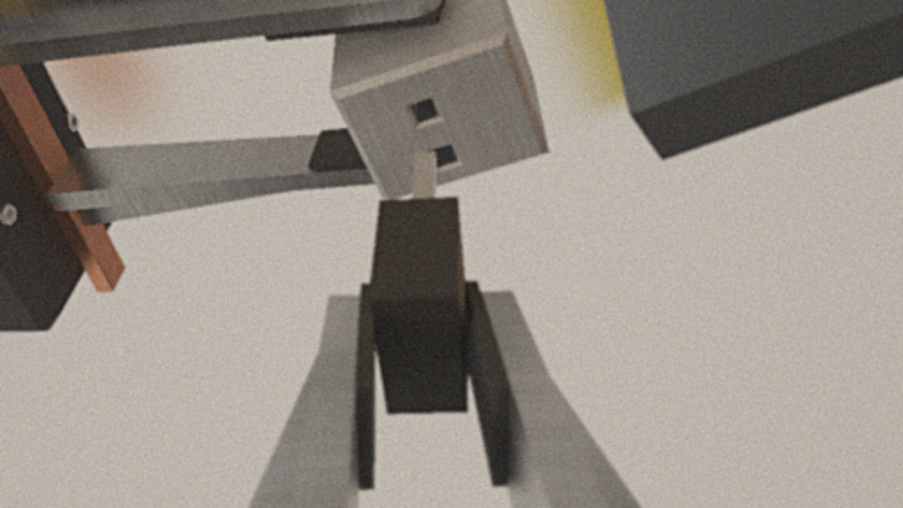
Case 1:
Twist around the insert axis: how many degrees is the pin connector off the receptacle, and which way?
15.0°, clockwise

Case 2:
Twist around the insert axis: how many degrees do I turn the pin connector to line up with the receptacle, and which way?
15.0°, counterclockwise

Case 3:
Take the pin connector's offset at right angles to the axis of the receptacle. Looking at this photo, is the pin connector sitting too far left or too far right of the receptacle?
It's sitting too far left.

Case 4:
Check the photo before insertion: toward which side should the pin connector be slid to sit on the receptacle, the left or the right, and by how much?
The right, 1.6 mm

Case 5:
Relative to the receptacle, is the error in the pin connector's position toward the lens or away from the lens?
Toward the lens

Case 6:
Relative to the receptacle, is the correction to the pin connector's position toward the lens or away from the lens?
Away from the lens

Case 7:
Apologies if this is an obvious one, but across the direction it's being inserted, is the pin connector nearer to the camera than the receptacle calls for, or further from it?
nearer

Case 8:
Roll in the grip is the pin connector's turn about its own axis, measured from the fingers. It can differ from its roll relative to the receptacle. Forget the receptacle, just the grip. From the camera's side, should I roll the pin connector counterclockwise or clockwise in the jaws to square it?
clockwise

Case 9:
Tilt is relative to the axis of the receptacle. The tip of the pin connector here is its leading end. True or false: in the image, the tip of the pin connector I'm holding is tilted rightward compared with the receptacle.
True

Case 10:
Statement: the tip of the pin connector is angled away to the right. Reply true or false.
true

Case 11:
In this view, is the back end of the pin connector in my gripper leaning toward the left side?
Yes
